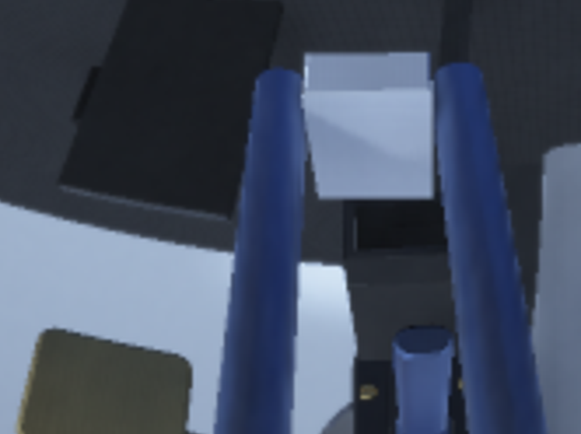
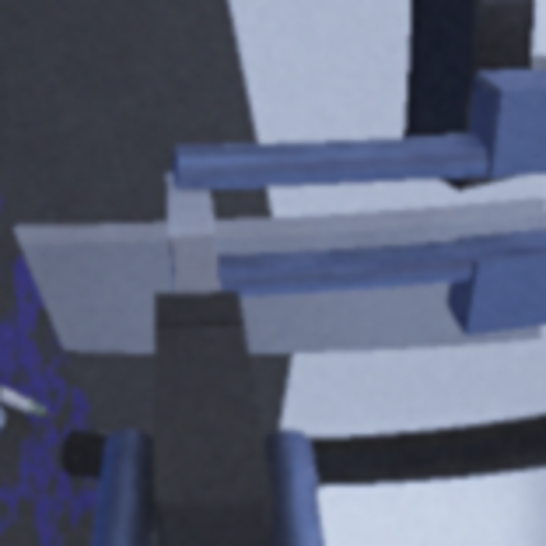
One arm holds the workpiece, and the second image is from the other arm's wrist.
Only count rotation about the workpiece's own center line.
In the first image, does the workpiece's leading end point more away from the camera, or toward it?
Away
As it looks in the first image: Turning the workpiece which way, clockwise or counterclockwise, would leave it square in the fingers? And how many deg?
3° counterclockwise
